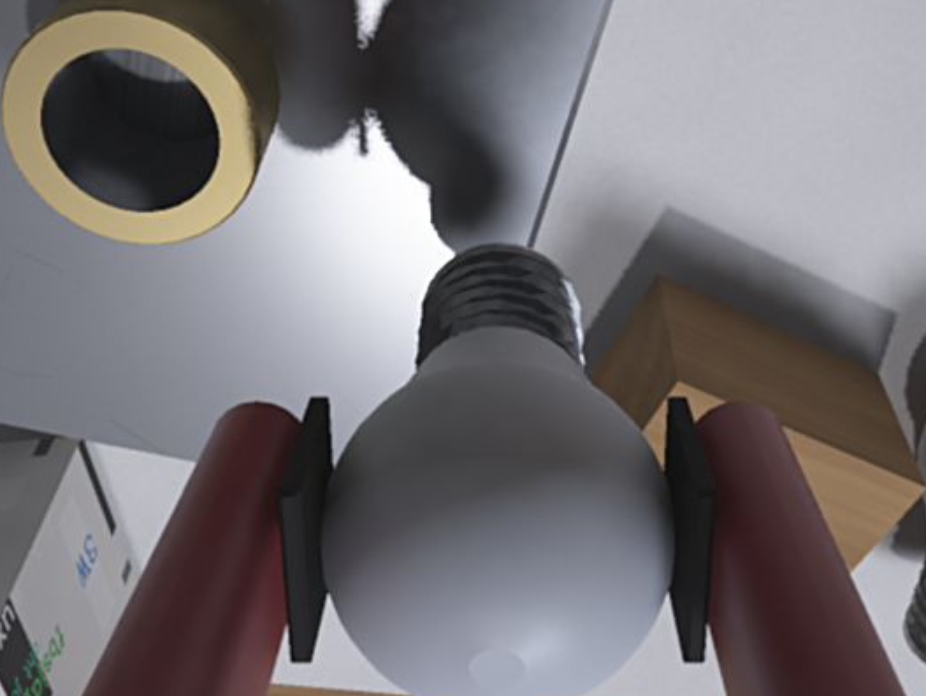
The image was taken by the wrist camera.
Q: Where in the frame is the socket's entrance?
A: [130, 133]
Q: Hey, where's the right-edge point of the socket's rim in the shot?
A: [219, 157]
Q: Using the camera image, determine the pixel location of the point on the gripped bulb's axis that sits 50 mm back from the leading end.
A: [496, 667]
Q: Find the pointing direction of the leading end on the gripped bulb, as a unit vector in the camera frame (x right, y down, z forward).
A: [0.00, -0.56, 0.83]
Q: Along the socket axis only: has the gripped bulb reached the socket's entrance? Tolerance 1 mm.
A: yes
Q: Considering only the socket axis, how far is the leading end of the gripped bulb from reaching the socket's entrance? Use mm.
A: 0 mm
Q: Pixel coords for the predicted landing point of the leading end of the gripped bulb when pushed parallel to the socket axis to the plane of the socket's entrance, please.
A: [500, 306]
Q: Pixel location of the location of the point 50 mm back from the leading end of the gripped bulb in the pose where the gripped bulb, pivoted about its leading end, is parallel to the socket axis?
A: [496, 667]
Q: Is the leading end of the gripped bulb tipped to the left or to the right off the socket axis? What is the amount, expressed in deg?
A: 0 degrees
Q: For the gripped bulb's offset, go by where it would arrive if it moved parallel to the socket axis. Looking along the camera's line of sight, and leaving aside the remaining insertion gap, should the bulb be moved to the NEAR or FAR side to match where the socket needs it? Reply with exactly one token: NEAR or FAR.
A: NEAR
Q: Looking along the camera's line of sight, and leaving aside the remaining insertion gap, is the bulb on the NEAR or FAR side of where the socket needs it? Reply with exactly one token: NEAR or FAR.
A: FAR
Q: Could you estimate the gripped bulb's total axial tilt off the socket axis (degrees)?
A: 0 degrees
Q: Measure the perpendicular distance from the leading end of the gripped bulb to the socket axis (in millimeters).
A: 41 mm
